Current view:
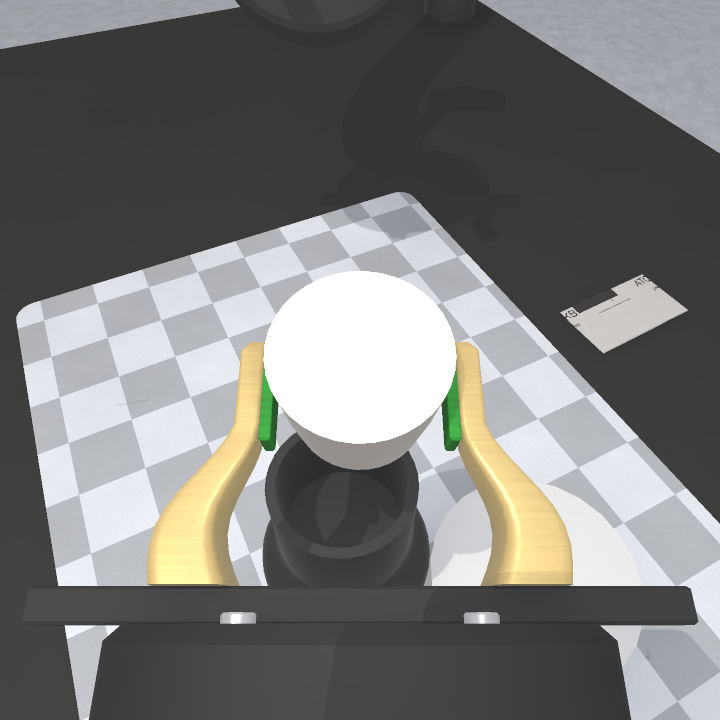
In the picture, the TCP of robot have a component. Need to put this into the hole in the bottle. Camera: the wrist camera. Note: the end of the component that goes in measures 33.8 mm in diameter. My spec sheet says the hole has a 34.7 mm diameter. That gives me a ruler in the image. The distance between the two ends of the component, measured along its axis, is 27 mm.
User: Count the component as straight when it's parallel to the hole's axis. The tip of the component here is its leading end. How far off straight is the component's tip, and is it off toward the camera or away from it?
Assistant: 13°, away from the camera
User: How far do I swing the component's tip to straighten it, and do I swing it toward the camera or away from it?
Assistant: 13°, toward the camera
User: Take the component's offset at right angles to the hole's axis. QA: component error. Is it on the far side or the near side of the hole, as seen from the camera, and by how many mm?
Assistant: Far side, 5.7 mm
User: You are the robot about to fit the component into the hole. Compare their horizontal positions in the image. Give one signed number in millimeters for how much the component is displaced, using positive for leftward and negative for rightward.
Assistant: -5.1 mm
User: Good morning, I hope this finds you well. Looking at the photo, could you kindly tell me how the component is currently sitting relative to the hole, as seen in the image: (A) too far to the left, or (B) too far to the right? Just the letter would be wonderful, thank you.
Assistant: B
